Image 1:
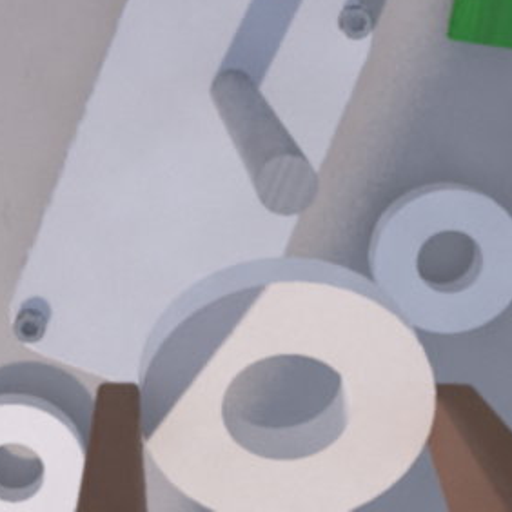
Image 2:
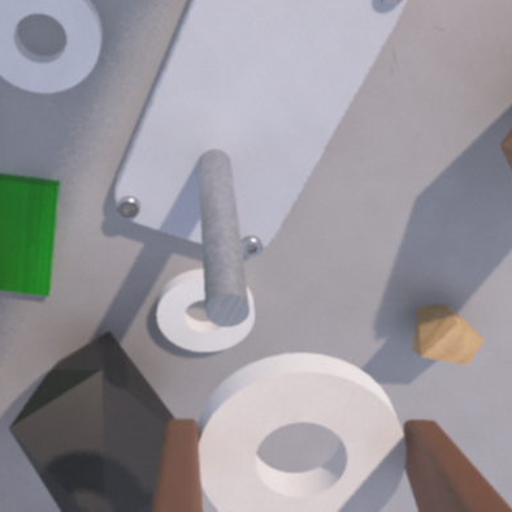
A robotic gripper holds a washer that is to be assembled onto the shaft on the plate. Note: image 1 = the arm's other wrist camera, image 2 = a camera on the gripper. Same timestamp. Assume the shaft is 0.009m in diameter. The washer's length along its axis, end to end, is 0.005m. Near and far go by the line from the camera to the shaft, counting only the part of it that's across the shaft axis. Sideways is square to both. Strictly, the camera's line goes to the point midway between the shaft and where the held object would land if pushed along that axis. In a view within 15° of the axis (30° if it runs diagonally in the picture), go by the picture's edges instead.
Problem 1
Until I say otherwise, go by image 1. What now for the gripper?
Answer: Tilt the washer's tail end 5° right and 10° toward the camera, pivoting on its leading end. Shift the washer 10.8 mm right and 4.8 mm toward the camera. Then guide it straight on.
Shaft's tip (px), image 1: (287, 185)
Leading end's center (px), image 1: (279, 377)
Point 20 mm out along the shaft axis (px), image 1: (318, 239)
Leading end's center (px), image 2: (295, 437)
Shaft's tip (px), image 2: (227, 310)
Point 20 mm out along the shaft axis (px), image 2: (234, 389)
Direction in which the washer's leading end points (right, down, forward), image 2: [0.02, -0.30, 0.95]
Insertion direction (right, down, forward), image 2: [0.03, -0.48, 0.88]
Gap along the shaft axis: 36.8 mm
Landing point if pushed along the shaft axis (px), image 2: (268, 277)
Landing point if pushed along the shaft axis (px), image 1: (232, 244)
